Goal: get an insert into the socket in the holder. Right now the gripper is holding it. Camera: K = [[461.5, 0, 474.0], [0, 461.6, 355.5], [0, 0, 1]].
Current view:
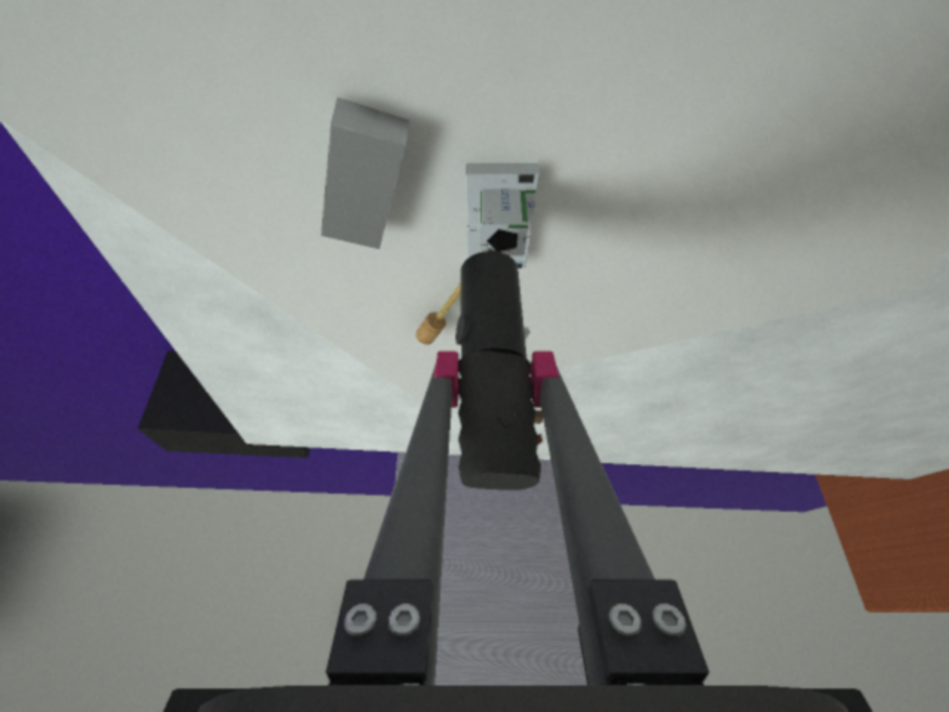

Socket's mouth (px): (503, 241)
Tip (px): (488, 257)
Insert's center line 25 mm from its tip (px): (491, 304)
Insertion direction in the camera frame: [0.00, -0.87, 0.50]
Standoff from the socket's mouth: 7 mm
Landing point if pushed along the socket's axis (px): (488, 244)
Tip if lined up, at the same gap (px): (503, 254)

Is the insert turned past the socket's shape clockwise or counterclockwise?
clockwise

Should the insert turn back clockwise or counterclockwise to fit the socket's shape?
counterclockwise

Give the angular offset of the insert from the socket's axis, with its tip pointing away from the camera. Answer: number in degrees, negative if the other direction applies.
+2

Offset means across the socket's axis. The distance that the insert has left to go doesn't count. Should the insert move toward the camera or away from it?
toward

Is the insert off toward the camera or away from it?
away

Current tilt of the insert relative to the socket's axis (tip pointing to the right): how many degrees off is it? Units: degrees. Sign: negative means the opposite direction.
-1
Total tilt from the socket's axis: 3°
